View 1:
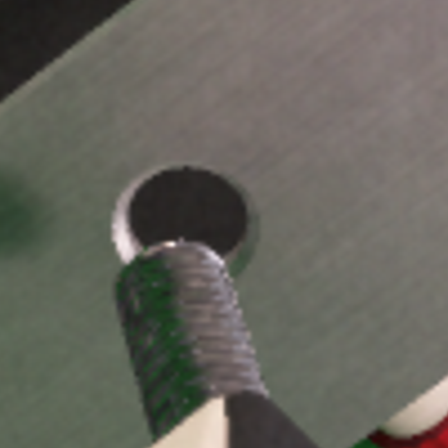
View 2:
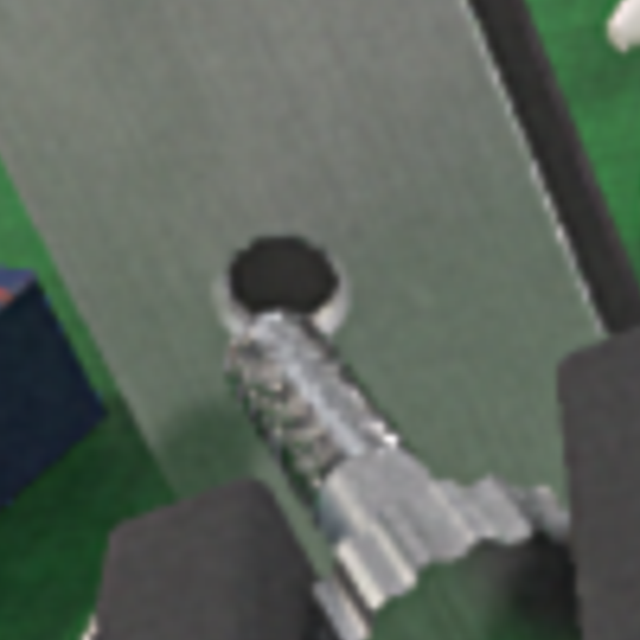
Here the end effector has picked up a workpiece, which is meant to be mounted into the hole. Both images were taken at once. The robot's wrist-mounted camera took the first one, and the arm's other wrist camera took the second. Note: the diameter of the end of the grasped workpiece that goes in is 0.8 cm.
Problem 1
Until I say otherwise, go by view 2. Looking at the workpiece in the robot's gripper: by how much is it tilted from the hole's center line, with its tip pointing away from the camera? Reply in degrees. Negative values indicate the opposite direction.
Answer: 9

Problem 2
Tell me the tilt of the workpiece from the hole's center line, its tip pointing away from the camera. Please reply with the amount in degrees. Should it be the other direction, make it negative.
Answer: 9

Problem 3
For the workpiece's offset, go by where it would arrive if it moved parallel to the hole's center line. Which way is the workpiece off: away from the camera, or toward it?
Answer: away

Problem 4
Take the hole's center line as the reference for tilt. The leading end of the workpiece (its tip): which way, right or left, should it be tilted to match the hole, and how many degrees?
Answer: Right, 16°

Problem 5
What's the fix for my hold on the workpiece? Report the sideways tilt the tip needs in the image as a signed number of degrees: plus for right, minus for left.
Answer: 16°
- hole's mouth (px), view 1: [186, 227]
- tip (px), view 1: [171, 283]
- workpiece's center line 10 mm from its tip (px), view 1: [198, 379]
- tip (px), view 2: [277, 359]
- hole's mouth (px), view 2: [281, 292]
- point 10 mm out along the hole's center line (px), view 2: [275, 359]
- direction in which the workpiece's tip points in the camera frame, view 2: [-0.40, -0.28, 0.87]
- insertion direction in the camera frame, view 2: [-0.12, -0.42, 0.90]
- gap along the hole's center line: 9 mm
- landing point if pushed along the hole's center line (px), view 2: [282, 302]
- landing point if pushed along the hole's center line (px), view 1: [175, 231]

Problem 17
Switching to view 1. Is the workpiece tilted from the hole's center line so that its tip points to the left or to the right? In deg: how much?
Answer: 13° left
